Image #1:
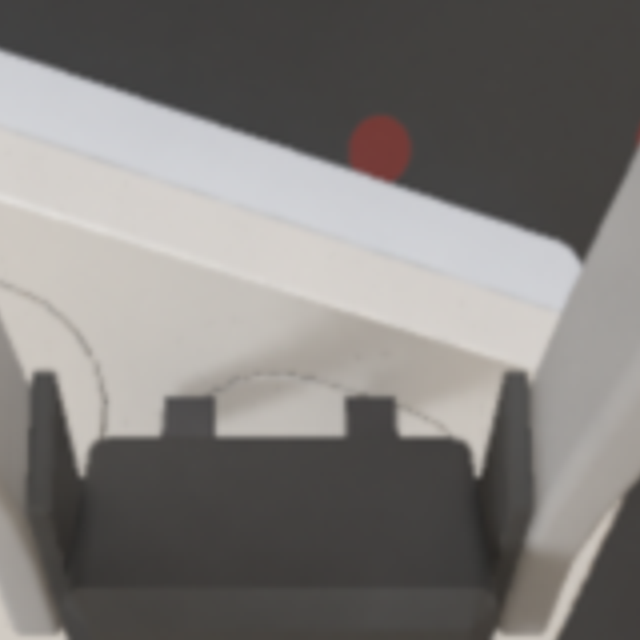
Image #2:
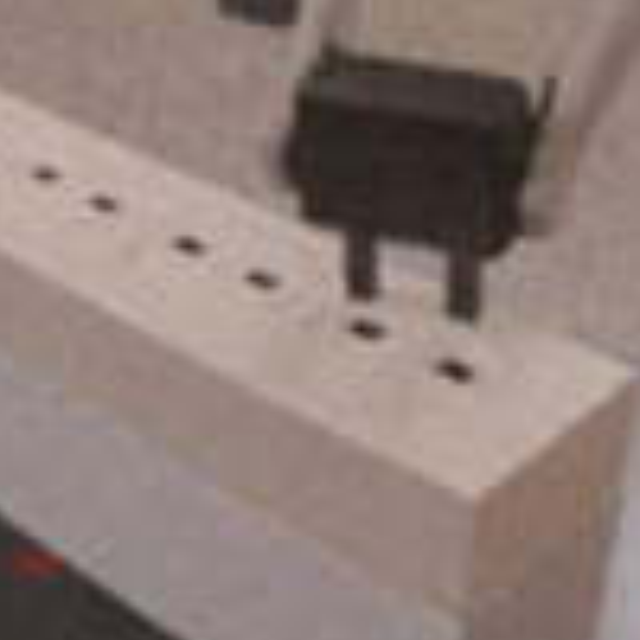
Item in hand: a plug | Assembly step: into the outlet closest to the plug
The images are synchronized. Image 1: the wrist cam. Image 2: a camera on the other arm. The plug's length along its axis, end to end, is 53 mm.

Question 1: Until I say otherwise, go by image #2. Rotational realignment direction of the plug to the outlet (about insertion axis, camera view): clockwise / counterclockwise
clockwise

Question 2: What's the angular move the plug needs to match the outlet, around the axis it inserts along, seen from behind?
18 degrees clockwise

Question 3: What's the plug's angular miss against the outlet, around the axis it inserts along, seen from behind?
18 degrees counterclockwise

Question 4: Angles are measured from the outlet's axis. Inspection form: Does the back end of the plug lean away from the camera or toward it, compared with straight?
The back end leans 7° toward the camera.

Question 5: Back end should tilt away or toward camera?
away

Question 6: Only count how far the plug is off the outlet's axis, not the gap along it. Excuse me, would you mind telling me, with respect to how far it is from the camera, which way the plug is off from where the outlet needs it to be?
Too far from the camera

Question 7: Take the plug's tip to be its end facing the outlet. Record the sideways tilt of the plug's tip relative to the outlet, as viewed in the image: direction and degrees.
Right, 5°

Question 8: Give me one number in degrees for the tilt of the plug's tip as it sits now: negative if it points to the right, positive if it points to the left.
-5°

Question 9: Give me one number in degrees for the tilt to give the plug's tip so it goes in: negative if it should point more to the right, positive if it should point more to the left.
+5°
